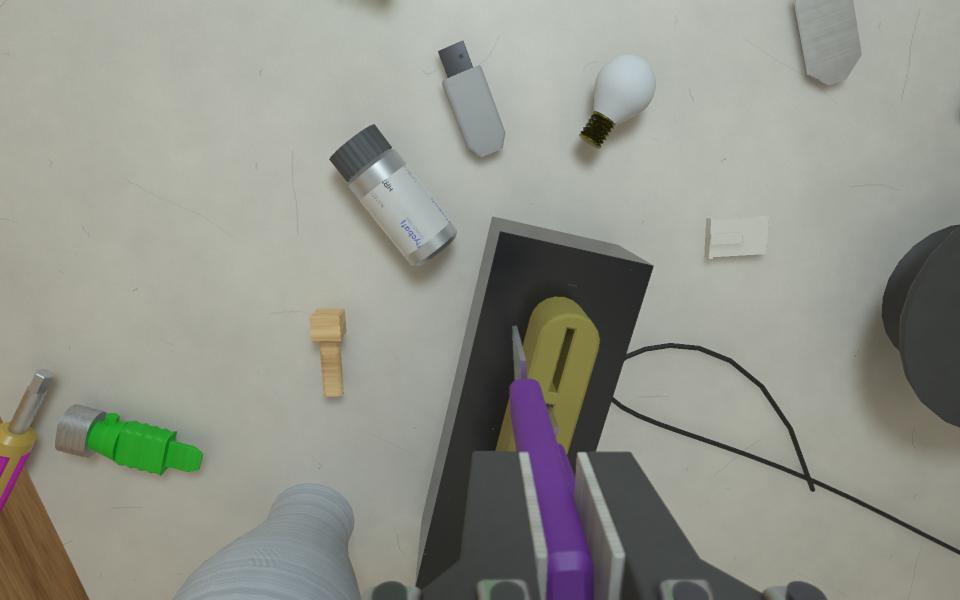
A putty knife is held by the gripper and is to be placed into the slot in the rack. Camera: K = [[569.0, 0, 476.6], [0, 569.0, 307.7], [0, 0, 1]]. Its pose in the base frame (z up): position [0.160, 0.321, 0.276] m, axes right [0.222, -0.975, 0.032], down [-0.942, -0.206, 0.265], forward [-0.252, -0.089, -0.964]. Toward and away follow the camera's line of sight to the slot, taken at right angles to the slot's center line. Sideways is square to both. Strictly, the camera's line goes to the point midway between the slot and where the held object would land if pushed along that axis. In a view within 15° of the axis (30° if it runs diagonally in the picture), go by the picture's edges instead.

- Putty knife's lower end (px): [514, 350]
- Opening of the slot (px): [562, 361]
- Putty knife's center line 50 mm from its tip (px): [527, 411]
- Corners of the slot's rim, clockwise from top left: [567, 328], [575, 330], [557, 393], [549, 392]
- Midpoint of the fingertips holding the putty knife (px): [549, 503]
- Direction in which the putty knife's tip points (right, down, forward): [-0.01, -0.27, 0.96]
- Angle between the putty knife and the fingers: 0°
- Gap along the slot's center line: 0.2 mm
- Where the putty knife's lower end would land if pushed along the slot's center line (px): [514, 350]
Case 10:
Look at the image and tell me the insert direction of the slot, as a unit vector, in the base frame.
[0.00, 0.00, -1.00]
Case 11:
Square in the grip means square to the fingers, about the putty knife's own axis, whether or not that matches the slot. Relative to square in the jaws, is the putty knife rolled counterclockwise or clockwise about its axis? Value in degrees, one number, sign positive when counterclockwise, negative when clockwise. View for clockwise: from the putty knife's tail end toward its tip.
+4
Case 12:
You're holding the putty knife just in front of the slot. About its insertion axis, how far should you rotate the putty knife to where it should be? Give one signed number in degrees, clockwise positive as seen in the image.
+16°
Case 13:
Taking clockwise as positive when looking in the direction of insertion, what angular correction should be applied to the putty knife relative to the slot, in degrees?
16°
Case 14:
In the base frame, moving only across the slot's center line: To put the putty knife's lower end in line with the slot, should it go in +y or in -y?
-y
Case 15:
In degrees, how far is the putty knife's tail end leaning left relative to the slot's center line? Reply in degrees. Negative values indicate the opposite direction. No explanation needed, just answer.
+1
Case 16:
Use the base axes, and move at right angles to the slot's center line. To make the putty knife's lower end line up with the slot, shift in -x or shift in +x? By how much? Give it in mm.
-x, 0.6 mm
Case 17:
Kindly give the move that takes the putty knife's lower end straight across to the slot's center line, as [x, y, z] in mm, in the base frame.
[-0.6, -18.5, 0.0]
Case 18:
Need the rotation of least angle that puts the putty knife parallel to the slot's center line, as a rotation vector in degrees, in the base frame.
[1, 1, 0]
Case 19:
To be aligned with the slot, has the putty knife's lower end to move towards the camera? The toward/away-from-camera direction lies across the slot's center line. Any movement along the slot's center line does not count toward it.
No
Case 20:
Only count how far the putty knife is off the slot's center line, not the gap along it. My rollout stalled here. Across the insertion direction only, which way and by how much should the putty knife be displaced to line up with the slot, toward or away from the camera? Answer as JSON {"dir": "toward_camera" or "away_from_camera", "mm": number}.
{"dir": "away_from_camera", "mm": 10.9}
